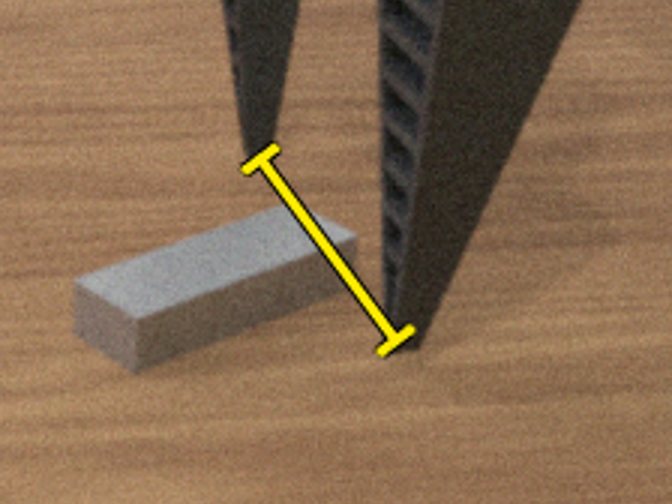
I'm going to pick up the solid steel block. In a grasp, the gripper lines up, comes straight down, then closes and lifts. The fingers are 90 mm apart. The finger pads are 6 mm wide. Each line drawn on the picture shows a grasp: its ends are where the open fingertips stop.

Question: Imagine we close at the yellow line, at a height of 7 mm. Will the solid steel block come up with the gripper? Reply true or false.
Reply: false
